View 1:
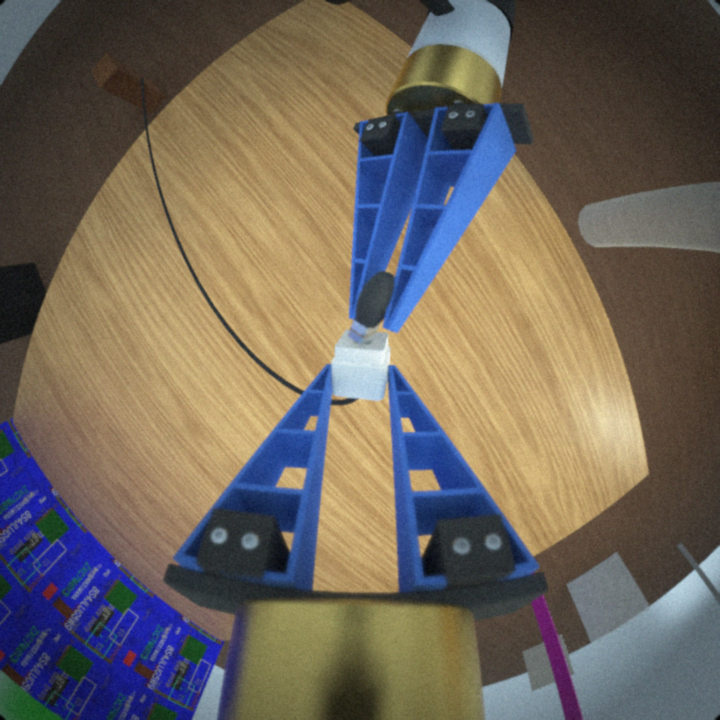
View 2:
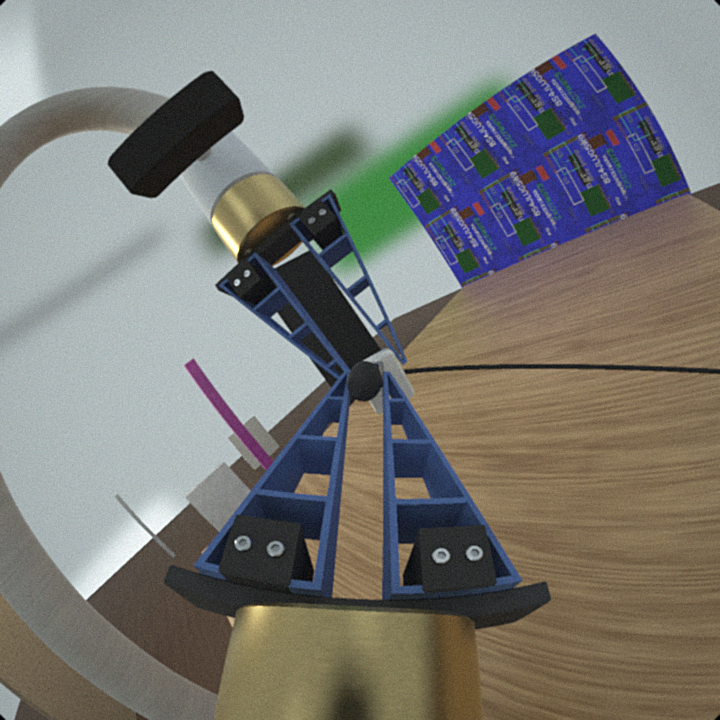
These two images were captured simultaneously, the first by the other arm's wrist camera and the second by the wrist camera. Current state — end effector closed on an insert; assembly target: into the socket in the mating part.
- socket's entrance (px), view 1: (363, 339)
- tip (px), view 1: (360, 336)
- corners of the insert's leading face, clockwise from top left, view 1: (346, 335), (360, 329), (374, 337), (360, 345)
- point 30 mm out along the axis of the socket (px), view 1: (366, 274)
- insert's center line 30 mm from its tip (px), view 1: (386, 275)
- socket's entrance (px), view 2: (384, 384)
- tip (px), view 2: (378, 373)
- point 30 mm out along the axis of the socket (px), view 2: (388, 398)
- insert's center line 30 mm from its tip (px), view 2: (354, 387)
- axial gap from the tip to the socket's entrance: 4 mm
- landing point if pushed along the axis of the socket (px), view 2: (377, 372)
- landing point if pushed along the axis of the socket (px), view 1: (360, 344)

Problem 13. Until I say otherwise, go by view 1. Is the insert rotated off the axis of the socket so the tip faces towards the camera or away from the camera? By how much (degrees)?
away, 10°

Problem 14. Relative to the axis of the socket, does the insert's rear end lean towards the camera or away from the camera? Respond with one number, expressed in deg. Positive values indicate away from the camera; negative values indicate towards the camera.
-10

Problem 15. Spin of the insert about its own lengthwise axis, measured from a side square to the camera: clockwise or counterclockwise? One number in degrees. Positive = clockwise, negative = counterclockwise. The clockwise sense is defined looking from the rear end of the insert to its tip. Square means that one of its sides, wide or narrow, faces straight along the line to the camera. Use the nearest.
+22

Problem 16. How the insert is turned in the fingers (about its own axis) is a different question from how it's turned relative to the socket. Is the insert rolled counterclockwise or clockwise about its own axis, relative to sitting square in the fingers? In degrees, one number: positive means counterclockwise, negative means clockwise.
+11

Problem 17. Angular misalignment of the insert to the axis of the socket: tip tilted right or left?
left

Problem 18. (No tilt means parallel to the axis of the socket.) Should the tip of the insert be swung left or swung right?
It should be swung right.

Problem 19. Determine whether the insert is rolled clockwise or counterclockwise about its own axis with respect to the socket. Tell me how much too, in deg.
clockwise, 21°

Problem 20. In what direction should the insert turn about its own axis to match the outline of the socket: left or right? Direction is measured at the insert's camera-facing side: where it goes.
right

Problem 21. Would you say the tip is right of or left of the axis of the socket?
left

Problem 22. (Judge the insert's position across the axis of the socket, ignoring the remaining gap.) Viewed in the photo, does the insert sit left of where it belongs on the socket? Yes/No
Yes

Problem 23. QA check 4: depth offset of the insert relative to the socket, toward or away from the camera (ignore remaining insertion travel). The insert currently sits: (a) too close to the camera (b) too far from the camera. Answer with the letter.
a
